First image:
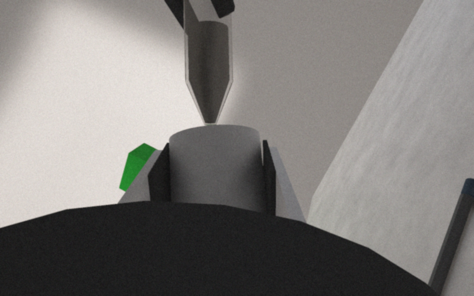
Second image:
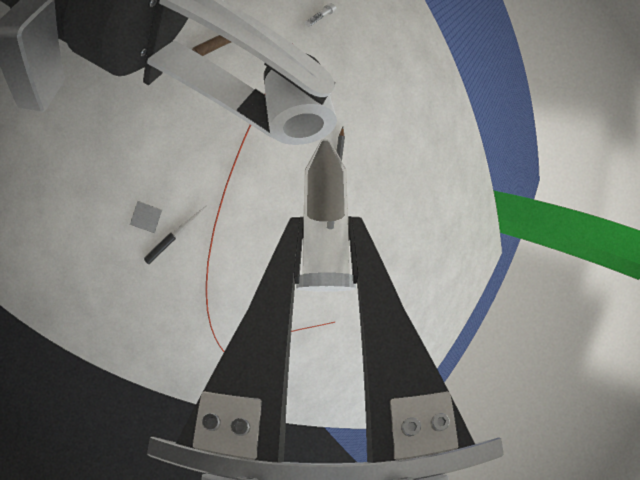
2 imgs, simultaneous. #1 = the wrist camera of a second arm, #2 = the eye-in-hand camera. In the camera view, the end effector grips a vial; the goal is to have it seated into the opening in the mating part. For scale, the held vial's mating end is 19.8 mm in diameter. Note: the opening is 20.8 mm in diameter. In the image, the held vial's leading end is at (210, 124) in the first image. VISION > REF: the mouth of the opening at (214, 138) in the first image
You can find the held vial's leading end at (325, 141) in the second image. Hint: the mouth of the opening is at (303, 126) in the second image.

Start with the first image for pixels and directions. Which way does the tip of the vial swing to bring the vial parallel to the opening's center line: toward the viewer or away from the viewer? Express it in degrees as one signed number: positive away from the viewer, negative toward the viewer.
-11.2
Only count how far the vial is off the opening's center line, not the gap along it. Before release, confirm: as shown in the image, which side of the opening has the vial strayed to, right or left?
Left
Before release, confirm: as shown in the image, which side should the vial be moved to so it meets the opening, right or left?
Right
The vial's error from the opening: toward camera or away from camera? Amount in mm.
Away from camera, 10.2 mm.
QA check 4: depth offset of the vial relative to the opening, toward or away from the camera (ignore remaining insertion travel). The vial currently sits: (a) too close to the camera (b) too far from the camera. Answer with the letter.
b
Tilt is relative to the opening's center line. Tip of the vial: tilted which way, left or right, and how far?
2.5° to the left
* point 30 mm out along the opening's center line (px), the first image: (209, 65)
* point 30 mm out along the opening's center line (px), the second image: (314, 178)
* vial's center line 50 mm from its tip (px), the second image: (325, 236)
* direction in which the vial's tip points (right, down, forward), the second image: [0.00, -0.96, 0.27]
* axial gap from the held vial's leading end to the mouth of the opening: 8.7 mm
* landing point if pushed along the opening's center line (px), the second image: (321, 128)
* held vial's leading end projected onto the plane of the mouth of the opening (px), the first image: (211, 145)
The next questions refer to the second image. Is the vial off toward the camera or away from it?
away
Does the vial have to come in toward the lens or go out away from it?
in
